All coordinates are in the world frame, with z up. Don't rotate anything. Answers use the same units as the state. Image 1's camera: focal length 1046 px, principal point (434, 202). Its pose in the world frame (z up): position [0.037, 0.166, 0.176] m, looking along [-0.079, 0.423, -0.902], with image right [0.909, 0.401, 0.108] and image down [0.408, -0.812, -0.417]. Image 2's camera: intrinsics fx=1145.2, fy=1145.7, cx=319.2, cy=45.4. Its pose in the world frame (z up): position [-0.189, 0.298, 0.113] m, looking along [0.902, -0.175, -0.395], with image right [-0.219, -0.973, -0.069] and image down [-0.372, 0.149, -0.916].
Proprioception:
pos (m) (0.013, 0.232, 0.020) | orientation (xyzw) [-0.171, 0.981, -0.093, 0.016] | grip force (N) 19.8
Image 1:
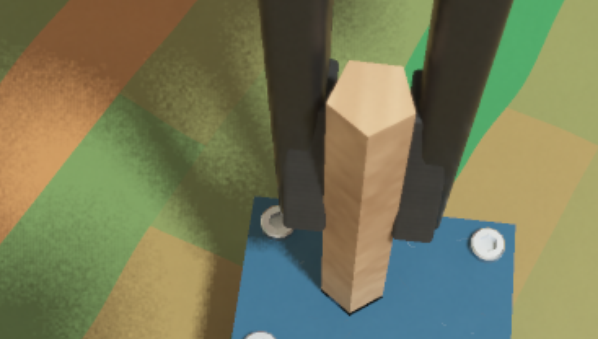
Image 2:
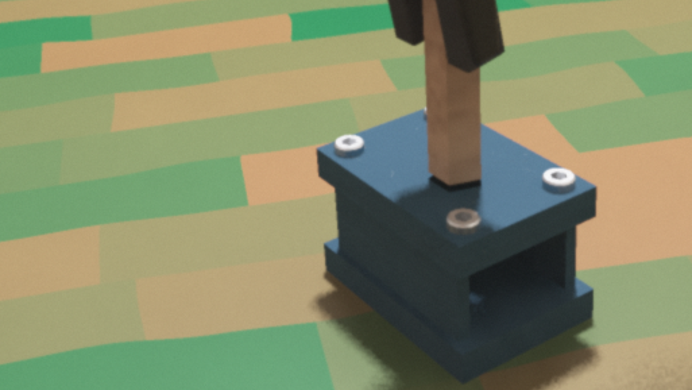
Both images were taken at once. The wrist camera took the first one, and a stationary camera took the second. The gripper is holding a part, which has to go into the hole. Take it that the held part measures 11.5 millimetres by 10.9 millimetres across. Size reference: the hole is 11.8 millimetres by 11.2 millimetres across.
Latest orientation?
[-0.171, 0.981, -0.093, 0.016]
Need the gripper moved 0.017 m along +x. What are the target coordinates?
(0.030, 0.232, 0.020)
